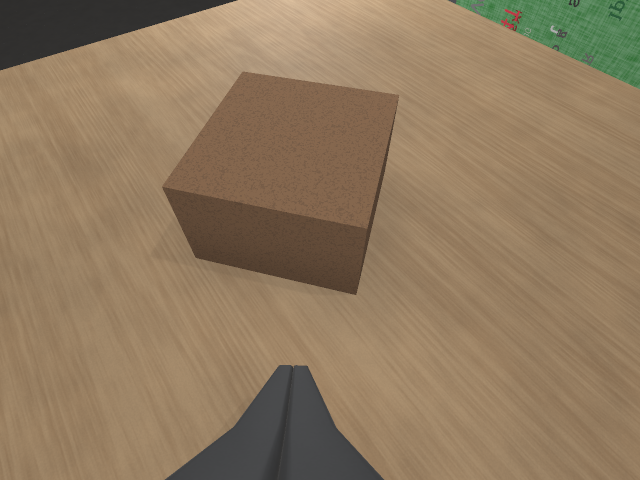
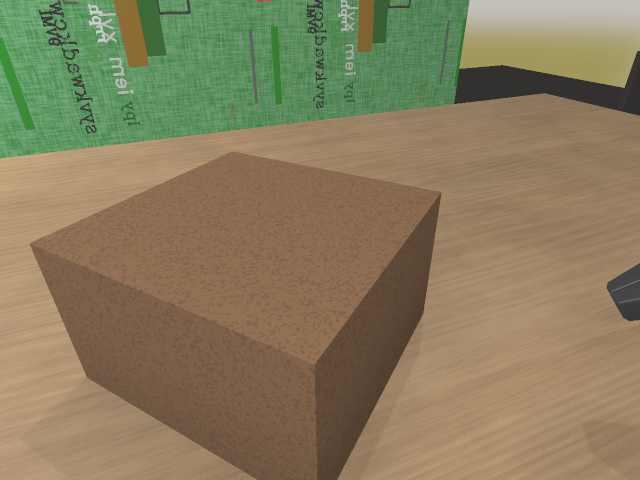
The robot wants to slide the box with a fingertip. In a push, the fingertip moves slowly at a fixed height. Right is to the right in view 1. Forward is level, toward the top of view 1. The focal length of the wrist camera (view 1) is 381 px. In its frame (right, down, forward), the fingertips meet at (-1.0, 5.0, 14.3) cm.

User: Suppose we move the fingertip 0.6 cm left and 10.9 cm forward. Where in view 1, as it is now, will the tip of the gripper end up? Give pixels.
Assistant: (290, 170)

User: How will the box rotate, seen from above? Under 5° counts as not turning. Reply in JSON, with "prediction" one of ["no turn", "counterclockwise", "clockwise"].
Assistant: {"prediction": "no turn"}
